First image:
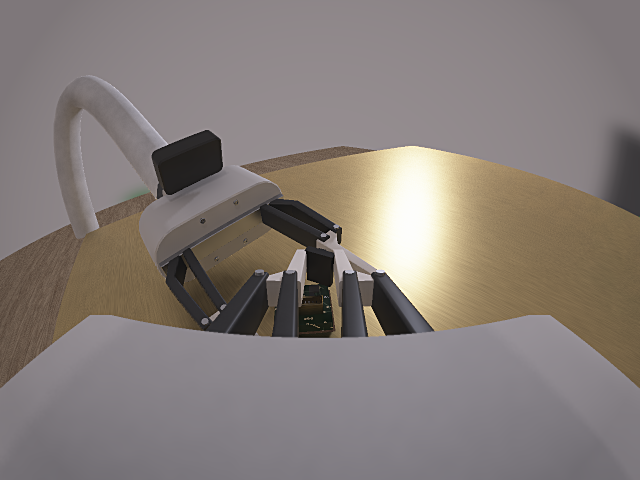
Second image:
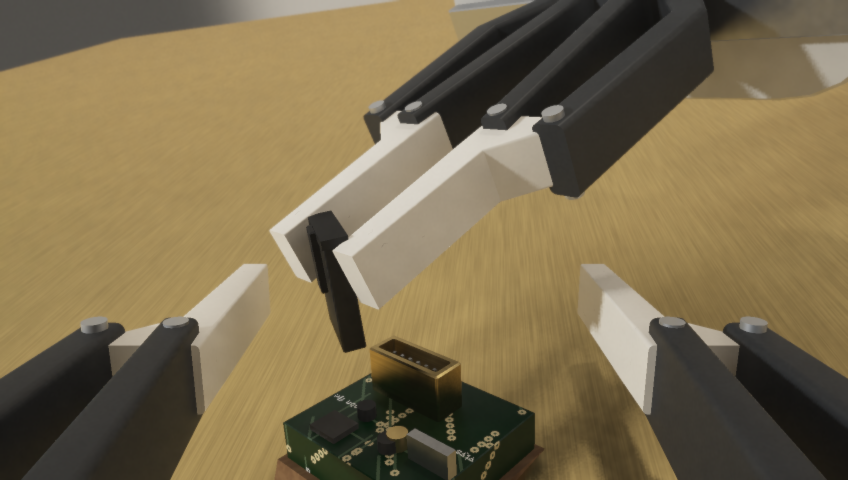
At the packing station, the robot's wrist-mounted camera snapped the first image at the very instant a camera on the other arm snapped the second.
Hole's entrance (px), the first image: [307, 300]
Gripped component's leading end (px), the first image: [319, 281]
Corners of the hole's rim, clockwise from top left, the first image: [293, 298], [320, 296], [320, 302], [293, 304]
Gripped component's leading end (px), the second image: [347, 332]
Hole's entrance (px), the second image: [413, 354]
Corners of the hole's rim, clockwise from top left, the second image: [377, 346], [393, 338], [452, 362], [436, 372]
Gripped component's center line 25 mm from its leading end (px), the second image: [326, 227]
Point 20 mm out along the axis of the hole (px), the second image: [408, 272]
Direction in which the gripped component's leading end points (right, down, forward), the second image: [0.13, 0.93, 0.34]
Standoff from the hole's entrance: 6.8 mm
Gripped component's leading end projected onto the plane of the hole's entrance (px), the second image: [349, 359]
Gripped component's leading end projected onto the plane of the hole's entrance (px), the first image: [320, 288]

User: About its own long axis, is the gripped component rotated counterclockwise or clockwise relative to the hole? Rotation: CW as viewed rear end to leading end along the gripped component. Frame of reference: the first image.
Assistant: Clockwise

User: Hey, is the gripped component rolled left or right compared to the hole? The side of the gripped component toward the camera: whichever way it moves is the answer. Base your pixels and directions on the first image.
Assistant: Left

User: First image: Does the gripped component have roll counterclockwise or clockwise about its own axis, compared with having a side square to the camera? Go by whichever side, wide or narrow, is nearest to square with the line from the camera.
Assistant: Clockwise

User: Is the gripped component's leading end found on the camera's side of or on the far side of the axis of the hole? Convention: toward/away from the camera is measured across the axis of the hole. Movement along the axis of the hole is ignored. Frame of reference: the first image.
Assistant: Far side

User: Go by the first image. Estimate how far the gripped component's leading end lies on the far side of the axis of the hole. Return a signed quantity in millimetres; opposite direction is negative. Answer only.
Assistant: 10.5

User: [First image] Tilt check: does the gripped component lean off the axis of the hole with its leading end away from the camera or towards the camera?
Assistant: Towards

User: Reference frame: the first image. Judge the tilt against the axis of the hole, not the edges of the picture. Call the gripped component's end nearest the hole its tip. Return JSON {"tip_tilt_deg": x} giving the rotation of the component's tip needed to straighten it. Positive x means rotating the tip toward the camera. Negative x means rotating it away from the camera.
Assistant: {"tip_tilt_deg": -4.2}

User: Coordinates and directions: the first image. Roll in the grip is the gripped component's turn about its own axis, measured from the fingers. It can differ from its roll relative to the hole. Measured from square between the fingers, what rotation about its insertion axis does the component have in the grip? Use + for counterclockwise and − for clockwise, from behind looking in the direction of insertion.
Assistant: -25.5°

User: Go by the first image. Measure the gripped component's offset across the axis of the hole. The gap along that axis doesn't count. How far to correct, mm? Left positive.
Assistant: 9.8 mm

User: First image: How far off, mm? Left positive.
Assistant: -9.8 mm
